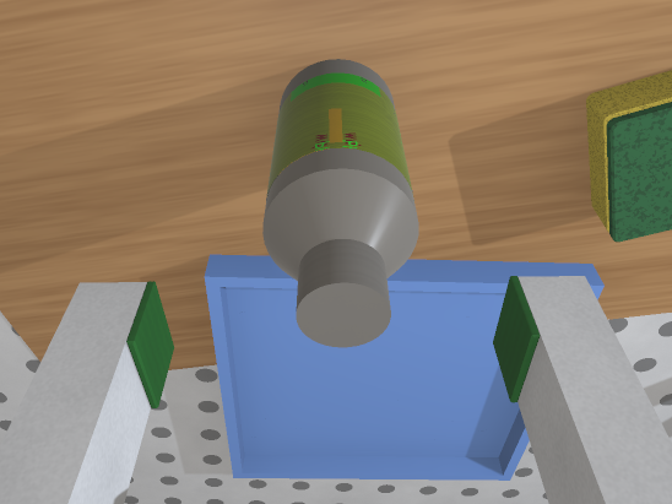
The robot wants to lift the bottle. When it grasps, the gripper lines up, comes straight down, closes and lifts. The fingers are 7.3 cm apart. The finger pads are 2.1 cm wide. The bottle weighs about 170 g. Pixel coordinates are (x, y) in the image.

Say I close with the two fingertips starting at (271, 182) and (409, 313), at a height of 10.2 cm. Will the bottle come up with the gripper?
Yes.
